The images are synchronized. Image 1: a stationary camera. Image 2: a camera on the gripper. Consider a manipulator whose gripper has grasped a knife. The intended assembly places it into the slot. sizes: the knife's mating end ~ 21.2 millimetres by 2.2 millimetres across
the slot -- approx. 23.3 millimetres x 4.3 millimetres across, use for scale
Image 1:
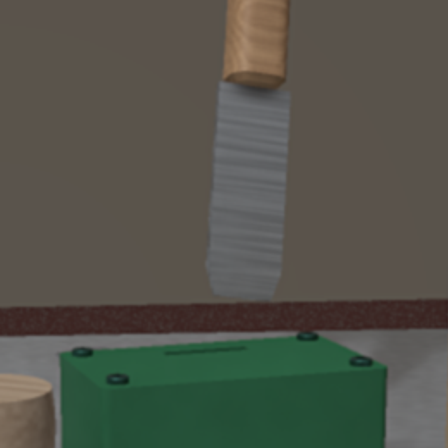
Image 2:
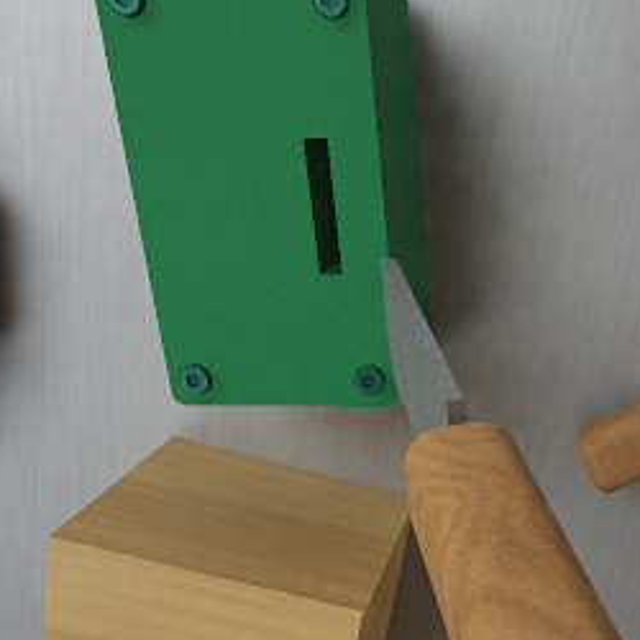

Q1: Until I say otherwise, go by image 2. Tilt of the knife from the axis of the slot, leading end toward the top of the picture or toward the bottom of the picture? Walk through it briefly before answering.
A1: Leading end at (388, 305)
50 mm back along its center line: (443, 436)
If it were straight, that would be at (313, 380)
The difference has a component of 63.4 px toward the bottom of the picture
At about 7.26 px/mm, that's 63.4 / 7.26 = 8.7 mm
Its back end leans asin(8.7 / 50) = 10° that way, so its leading end points toward the top of the picture
Answer: up
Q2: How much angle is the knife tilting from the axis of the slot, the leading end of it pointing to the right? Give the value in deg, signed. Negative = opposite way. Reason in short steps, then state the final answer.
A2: Leading end at (388, 305)
50 mm back along its center line: (443, 436)
If it were straight, that would be at (313, 380)
The difference has a component of 118.0 px to the right
At about 7.47 px/mm, that's 118.0 / 7.47 = 15.8 mm
Its back end leans asin(15.8 / 50) = 18° that way, so its leading end points to the left
Answer: -18
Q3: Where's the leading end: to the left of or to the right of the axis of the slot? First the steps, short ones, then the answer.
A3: Leading end at (388, 305), slot at (323, 208)
Gap along the axis ≈ 11.4 mm
Pushed straight in, it lands at (399, 293)
Its miss has a component of 67.2 px to the right
Scale that way ≈ 5.45 px/mm
Offset = 67.2 / 5.45 = 12.3 mm
Answer: right
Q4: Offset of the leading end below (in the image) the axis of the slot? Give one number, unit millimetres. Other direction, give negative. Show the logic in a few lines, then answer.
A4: Leading end at (388, 305), slot at (323, 208)
Gap along the axis ≈ 11.4 mm
Pushed straight in, it lands at (399, 293)
Its miss has a component of 85.4 px toward the bottom of the picture
Scale that way ≈ 5.68 px/mm
Offset = 85.4 / 5.68 = 15.0 mm
Answer: 15.0
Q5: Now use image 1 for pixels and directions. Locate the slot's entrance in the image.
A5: (205, 350)
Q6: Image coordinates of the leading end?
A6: (242, 298)
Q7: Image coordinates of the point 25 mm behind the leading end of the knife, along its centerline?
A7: (246, 210)
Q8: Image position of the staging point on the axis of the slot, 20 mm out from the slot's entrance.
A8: (206, 277)
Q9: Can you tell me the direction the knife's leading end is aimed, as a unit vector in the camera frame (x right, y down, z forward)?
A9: [-0.08, 0.99, -0.15]
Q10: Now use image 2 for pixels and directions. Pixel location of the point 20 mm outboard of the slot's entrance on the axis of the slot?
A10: (292, 221)
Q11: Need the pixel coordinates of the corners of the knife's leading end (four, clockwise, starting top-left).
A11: (380, 259), (386, 258), (395, 348), (389, 349)
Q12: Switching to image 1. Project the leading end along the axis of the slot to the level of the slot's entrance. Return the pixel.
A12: (241, 338)
